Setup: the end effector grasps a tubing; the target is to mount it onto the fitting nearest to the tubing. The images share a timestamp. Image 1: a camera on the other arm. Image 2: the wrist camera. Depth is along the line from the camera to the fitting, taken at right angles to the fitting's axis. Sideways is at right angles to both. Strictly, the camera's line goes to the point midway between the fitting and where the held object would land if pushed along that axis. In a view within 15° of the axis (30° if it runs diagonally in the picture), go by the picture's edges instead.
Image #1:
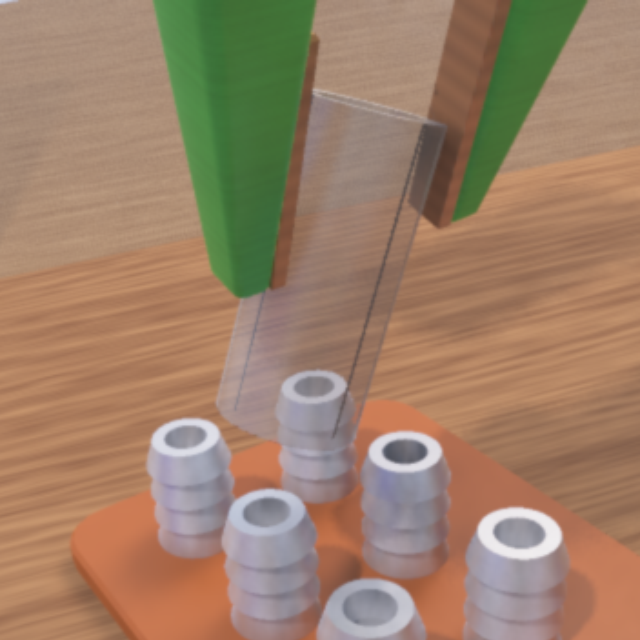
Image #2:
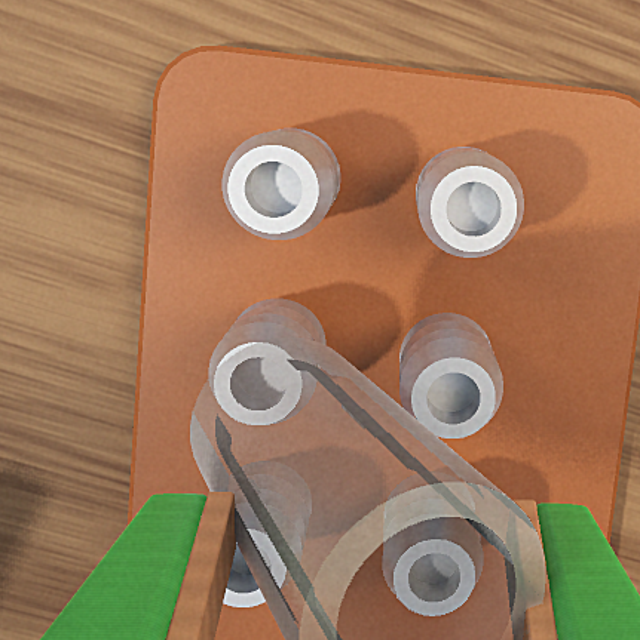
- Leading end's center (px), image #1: (285, 420)
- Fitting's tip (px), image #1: (266, 511)
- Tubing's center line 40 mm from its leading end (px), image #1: (364, 124)
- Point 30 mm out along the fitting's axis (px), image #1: (248, 324)
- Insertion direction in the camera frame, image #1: [0.09, 0.82, 0.56]
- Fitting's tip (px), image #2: (258, 384)
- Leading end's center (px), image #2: (280, 421)
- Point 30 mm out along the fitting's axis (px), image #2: (212, 476)
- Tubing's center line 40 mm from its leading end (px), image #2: (418, 594)
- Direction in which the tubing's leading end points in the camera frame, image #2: [-0.47, -0.16, 0.87]
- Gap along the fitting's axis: 13.7 mm
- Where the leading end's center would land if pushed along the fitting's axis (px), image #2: (293, 385)
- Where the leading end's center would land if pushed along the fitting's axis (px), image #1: (291, 499)
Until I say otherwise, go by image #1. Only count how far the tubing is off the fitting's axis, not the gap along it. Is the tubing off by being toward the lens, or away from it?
Away from the lens, 2.3 mm.
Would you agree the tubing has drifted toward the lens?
No
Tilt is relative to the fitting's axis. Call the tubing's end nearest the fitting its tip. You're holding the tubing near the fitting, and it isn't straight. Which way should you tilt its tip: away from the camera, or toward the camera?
away
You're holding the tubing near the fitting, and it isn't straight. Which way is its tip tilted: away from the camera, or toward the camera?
toward
